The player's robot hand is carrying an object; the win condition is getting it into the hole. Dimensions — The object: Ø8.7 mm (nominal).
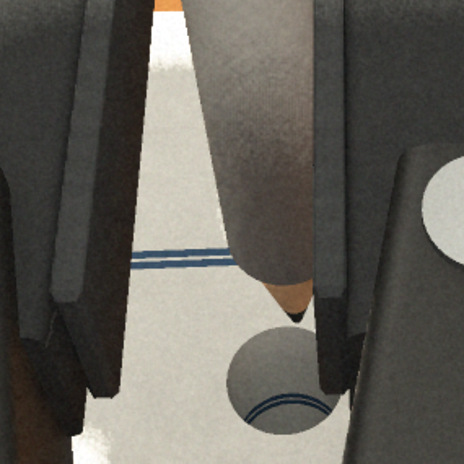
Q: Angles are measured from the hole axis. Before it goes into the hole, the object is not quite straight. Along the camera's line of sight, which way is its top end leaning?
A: Toward the camera

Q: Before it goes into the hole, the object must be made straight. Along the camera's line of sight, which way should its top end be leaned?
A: Away from the camera

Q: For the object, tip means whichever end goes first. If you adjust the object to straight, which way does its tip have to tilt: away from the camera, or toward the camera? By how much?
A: Toward the camera, 6 degrees

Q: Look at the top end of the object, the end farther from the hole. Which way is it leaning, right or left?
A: Left

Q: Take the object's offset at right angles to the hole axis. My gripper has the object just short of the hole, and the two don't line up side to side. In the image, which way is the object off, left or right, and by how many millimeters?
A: Right, 1.3 mm

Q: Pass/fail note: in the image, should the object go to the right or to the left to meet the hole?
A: To the left

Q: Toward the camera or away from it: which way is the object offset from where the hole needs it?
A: Away

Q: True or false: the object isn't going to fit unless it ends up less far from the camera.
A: True

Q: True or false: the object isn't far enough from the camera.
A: False
